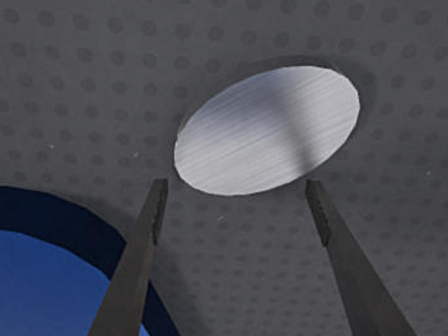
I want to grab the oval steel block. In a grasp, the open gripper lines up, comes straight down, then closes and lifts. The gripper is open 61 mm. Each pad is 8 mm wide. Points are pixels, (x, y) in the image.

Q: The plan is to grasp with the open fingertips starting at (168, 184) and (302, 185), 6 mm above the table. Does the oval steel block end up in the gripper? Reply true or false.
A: false
